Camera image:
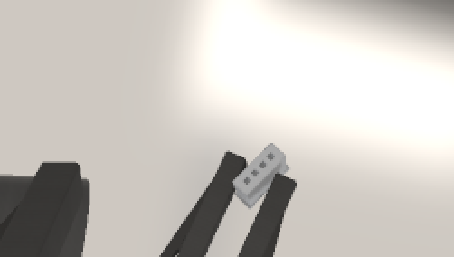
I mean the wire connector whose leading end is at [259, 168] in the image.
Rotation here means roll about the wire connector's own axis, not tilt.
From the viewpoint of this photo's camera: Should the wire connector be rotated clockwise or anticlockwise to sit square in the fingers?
Anticlockwise

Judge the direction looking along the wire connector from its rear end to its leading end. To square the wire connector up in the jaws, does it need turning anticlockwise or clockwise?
Clockwise

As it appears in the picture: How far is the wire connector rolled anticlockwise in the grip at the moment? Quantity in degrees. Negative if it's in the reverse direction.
-19.9

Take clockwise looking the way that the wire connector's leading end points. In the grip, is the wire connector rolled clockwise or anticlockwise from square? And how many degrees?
Anticlockwise, 19.9 degrees
